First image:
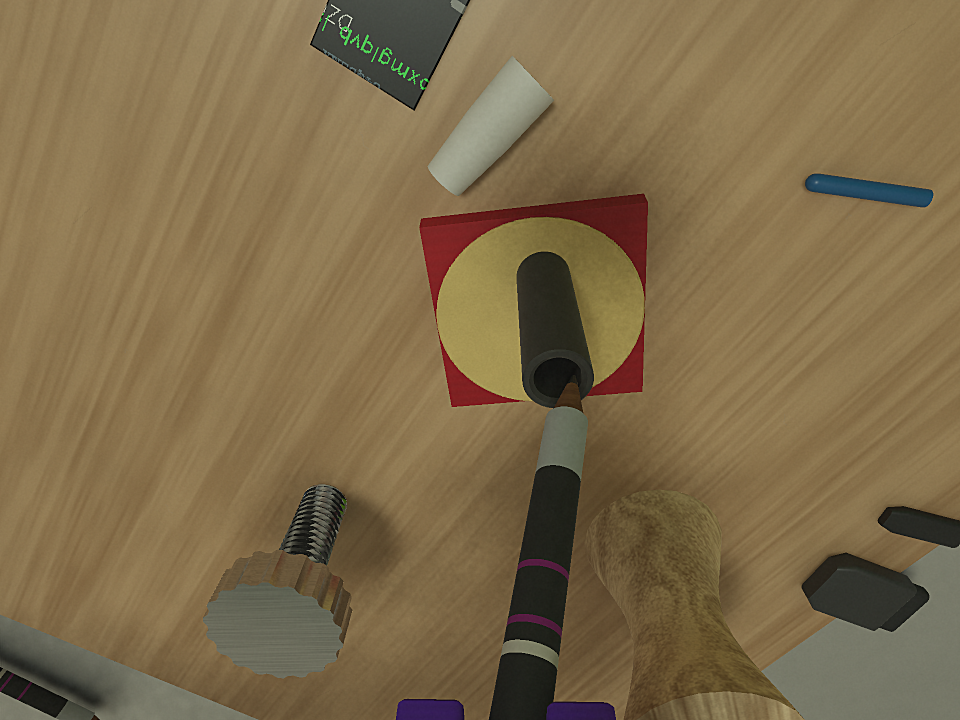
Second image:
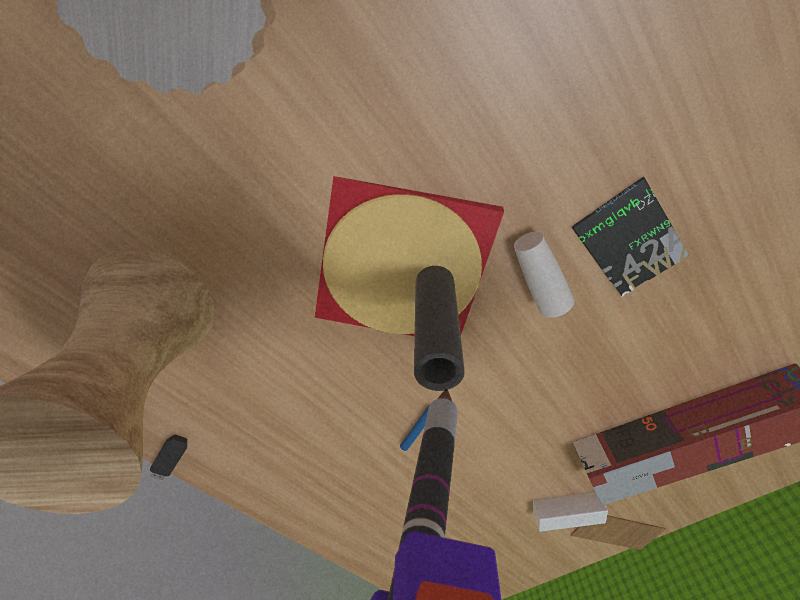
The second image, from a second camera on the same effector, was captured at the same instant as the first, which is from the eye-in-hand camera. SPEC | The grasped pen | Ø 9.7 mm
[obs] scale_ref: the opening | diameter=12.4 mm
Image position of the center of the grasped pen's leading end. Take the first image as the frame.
[573, 376]

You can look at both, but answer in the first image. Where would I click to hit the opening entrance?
[558, 380]

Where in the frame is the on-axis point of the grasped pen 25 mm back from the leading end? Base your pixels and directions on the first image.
[561, 456]

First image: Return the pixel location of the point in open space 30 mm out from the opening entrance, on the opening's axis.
[569, 459]

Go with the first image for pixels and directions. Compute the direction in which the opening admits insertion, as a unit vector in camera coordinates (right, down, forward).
[0.04, -0.55, 0.84]

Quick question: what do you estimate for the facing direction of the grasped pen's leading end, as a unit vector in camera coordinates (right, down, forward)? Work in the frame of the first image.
[0.22, -0.69, 0.68]

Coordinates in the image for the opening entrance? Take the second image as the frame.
[439, 373]

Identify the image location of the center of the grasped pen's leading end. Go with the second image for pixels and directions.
[446, 389]

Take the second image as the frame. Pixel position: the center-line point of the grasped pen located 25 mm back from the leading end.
[440, 429]

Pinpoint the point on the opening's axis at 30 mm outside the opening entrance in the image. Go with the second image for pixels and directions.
[442, 439]

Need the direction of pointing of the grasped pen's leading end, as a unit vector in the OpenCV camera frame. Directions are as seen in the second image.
[0.17, -0.32, 0.93]

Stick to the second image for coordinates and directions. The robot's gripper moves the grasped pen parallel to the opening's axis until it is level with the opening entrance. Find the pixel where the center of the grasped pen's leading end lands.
[446, 382]

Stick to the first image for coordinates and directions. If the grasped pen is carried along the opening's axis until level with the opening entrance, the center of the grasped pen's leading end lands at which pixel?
[572, 367]

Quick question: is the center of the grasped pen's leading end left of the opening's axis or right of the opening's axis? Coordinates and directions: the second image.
right

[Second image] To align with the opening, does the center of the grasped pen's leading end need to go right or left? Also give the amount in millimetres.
left, 2.3 mm

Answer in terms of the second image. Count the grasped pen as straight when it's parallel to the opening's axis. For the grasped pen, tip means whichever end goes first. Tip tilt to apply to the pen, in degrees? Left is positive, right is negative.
+6°

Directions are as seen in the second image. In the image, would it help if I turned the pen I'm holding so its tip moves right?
No

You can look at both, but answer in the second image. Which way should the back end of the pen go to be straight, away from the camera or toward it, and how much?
Away from the camera, 15 degrees.

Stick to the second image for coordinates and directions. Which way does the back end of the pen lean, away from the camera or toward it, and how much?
Toward the camera, 15 degrees.

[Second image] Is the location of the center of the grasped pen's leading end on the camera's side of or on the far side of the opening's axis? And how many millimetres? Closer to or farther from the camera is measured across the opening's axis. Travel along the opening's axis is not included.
far side, 4.6 mm

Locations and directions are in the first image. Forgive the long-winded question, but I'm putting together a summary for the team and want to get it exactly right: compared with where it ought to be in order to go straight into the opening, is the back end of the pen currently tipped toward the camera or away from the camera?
Away

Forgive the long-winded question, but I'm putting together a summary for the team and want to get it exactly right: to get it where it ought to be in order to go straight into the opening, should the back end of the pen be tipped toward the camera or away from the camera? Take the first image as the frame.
Toward
